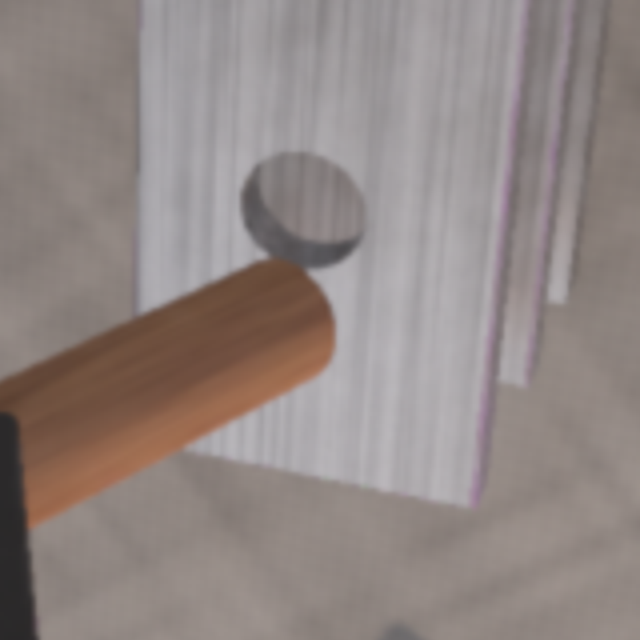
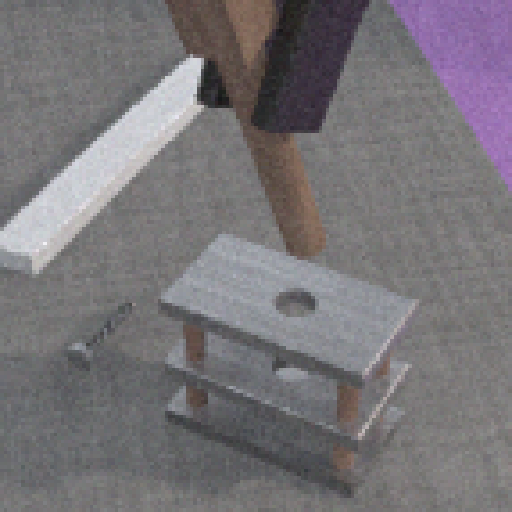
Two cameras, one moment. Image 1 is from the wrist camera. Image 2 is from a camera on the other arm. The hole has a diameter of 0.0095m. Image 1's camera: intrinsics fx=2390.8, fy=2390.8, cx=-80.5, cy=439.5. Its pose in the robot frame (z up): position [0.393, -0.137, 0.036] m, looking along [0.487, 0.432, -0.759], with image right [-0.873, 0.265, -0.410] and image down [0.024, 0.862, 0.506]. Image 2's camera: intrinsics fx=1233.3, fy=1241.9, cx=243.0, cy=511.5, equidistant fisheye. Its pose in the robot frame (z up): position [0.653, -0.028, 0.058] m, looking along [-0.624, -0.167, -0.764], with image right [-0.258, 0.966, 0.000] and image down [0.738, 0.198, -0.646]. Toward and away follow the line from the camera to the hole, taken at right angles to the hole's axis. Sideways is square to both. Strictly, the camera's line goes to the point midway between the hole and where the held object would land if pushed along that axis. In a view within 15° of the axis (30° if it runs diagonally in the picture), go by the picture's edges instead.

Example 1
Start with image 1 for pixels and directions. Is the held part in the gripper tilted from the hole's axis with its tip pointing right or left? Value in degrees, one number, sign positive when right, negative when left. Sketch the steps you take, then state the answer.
Tip at (282,321)
20 mm back along its center line: (89,417)
If it were straight, that would be at (185,475)
The difference has a component of 112.6 px left
At about 16.39 px/mm, that's 112.6 / 16.39 = 6.9 mm
Its tail end leans asin(6.9 / 20) = 20° that way, so its tip points right
Answer: 20
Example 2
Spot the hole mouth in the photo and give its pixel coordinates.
(302,211)
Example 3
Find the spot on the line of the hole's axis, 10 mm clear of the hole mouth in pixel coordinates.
(260,274)
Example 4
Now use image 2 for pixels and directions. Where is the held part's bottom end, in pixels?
(306,242)
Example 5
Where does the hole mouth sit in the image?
(295,303)
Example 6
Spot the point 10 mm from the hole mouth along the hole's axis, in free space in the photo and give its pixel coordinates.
(296,267)
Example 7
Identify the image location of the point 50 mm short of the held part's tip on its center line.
(247,75)
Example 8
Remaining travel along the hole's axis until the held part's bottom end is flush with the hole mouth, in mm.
14.8 mm
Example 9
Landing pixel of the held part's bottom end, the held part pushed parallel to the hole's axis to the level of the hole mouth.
(303,296)
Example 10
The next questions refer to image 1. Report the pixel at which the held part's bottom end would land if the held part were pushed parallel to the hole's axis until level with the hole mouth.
(343,224)
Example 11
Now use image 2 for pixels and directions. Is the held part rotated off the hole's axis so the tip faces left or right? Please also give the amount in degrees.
Right, 14 degrees
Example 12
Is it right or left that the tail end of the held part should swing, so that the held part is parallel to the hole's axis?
Right
